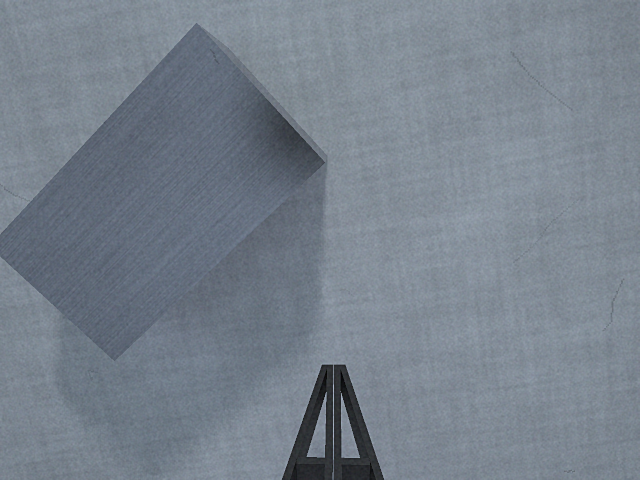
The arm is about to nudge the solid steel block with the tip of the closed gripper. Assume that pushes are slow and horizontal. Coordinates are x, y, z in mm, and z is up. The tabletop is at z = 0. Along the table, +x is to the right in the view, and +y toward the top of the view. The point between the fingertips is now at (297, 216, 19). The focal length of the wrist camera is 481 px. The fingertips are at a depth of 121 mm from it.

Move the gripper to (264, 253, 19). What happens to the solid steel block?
It slides along with almost no turn.

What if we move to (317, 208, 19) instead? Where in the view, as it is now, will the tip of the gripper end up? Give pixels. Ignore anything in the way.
(411, 404)

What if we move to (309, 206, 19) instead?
(379, 412)

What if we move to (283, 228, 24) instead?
(276, 339)
